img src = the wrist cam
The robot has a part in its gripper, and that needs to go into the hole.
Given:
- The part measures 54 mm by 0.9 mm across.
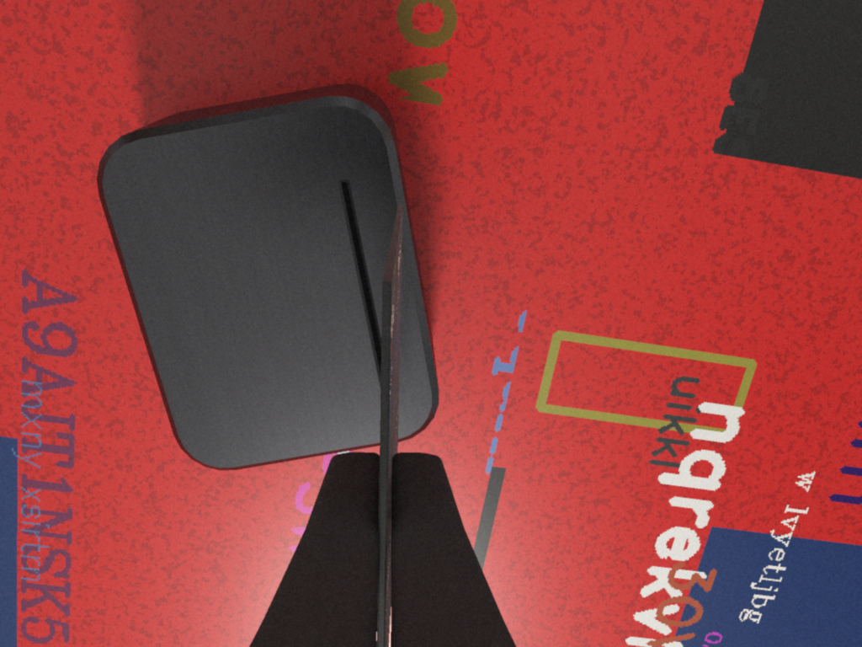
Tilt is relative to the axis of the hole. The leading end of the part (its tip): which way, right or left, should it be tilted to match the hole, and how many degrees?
Left, 2°
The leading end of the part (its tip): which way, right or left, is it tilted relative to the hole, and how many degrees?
Right, 2°
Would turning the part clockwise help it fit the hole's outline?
No.
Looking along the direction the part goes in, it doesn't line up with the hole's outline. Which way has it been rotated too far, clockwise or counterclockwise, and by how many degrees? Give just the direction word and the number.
clockwise 11
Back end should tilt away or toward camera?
away
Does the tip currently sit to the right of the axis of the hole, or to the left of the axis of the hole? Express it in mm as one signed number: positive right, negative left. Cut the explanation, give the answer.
6.4
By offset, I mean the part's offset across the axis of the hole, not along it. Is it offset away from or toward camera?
Away
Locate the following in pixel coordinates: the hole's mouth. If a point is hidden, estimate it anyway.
(368, 305)
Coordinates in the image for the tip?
(397, 338)
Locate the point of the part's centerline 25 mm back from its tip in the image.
(395, 373)
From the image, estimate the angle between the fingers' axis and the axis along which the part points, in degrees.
7
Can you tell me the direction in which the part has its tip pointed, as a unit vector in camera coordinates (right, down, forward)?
[-0.02, -0.22, 0.97]
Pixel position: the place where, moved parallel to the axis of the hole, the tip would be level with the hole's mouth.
(397, 317)
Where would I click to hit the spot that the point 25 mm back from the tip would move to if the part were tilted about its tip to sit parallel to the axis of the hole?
(398, 390)
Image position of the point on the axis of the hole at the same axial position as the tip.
(367, 325)
